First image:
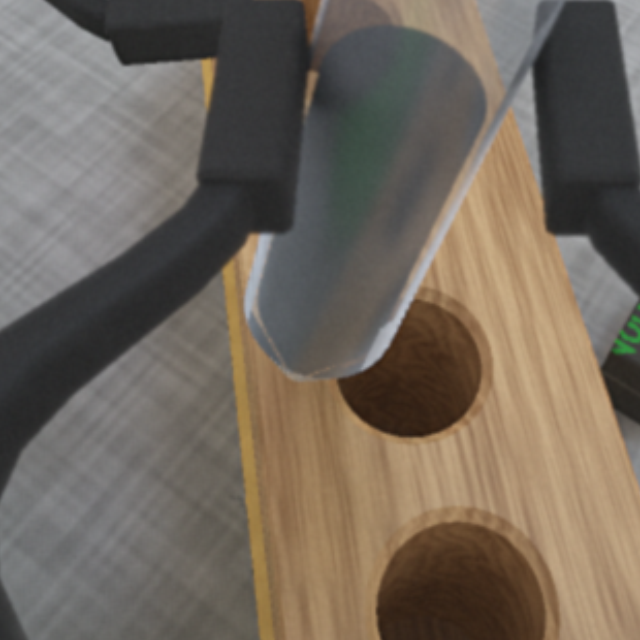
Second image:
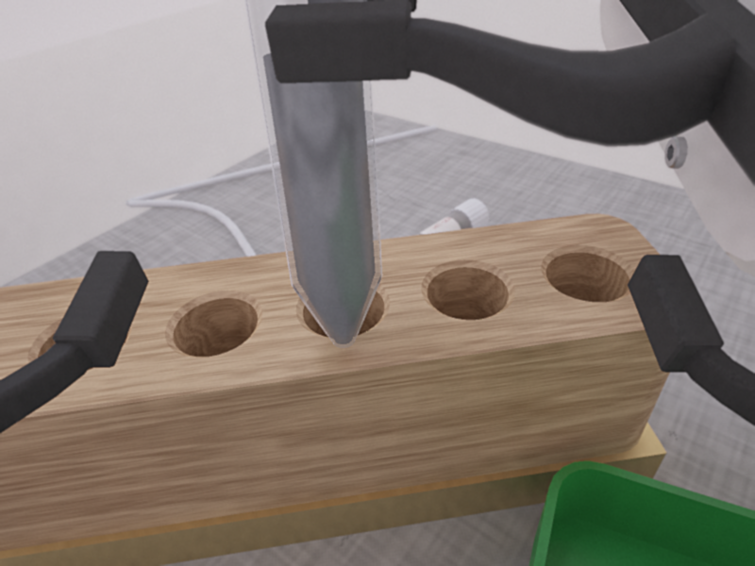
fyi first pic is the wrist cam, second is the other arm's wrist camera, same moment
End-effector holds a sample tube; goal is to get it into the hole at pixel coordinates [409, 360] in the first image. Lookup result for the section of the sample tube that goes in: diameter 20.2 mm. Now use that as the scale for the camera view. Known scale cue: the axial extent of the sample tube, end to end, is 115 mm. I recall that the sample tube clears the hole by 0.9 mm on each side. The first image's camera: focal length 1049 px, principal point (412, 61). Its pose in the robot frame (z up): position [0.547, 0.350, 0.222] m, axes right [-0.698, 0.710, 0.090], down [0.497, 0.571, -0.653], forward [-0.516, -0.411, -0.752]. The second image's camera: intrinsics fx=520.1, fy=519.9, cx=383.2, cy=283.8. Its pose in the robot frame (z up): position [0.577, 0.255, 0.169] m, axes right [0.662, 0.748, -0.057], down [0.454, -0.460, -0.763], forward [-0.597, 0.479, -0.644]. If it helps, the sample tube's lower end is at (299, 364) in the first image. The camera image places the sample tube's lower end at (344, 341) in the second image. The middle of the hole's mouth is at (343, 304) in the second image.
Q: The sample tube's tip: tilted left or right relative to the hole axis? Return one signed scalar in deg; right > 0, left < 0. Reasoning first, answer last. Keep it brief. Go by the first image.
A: Tip at (299, 364)
50 mm back along its center line: (374, 167)
If it were straight, that would be at (303, 161)
The difference has a component of 70.7 px right
At about 9.31 px/mm, that's 70.7 / 9.31 = 7.6 mm
Its upper end leans asin(7.6 / 50) = 9° that way, so its tip points left
Answer: -9
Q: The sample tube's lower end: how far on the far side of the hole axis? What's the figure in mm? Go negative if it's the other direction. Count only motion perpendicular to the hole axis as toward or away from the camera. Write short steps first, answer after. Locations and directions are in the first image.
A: The first image: tip at (299, 364), hole at (409, 360)
The second image: tip at (344, 341), hole at (343, 304)
Let g be the gap along the axis, d the offset away from the first image's camera, and s the offset to the right in the first image
s ≈ -15.8 mm
In the first image it looks -3.8 mm out along the axis: 0.43 g + 0.9 d + 0.1 s = -3.8
In the second image it looks -8.8 mm out along the axis: 0.75 g + 0.19 d + 0.64 s = -8.8
Solving: g = 2.7 mm, d = -3.8 mm
Answer: -3.8
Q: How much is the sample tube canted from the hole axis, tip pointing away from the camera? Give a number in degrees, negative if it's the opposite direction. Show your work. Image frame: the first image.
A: If it were straight, the sample tube would be seen about 25° from end-on
It's seen about 26° from end-on
Its upper end leans 26 - 25 = 1° farther from the camera, so its tip points closer to the camera
Answer: -1
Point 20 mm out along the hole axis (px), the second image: (334, 243)
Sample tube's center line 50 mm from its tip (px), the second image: (320, 130)
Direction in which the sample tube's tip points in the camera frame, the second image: [0.05, 0.85, 0.52]
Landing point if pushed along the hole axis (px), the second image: (345, 349)
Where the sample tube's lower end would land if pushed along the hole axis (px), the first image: (299, 372)
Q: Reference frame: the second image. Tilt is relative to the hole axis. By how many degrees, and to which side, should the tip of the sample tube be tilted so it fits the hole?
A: 2° to the right
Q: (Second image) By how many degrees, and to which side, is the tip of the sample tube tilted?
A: 2° to the left
